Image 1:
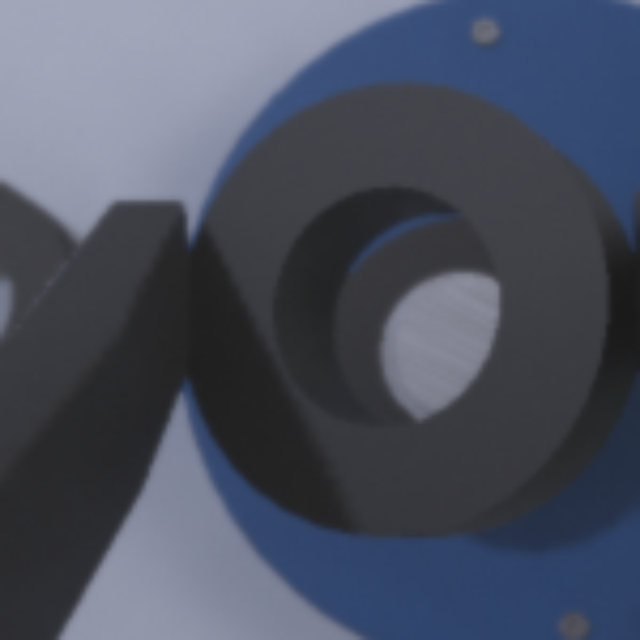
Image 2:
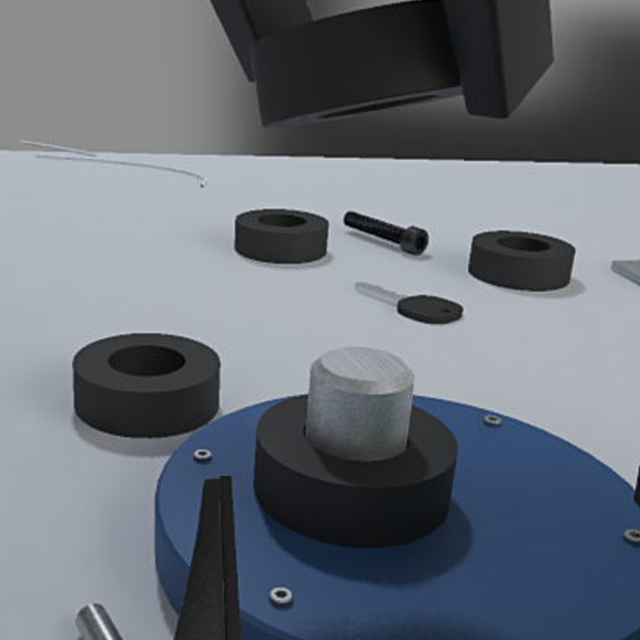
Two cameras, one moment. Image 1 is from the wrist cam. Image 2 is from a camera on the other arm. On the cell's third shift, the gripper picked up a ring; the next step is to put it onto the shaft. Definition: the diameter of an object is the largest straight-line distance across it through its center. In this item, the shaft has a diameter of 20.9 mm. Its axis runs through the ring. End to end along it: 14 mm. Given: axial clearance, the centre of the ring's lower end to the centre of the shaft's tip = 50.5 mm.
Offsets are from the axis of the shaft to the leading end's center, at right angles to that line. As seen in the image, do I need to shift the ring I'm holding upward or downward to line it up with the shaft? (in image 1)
upward

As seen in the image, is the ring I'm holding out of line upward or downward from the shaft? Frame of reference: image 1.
downward

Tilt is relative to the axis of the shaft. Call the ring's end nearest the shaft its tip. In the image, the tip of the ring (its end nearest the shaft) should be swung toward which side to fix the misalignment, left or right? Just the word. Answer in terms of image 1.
left

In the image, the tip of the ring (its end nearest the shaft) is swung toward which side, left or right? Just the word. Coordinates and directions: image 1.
right
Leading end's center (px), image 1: (436, 324)
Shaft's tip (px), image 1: (461, 350)
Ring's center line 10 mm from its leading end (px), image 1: (398, 311)
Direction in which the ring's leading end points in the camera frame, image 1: [0.33, 0.26, 0.91]
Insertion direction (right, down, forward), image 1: [0.04, 0.27, 0.96]
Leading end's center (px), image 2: (377, 107)
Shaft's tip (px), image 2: (363, 362)
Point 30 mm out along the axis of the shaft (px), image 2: (377, 217)
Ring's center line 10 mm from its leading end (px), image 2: (369, 49)
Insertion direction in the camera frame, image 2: [-0.03, 0.92, 0.38]
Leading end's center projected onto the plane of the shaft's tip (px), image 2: (352, 366)
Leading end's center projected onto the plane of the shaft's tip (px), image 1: (459, 373)
